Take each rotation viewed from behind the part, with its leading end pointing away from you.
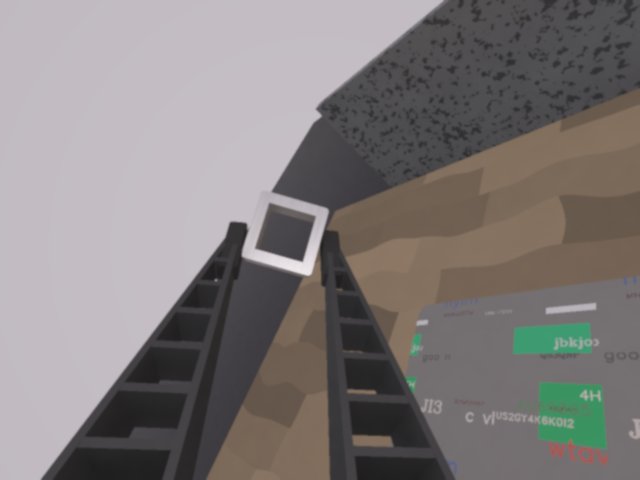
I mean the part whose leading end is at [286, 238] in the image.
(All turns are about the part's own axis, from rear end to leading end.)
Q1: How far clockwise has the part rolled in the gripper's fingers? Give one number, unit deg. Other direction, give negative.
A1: 11
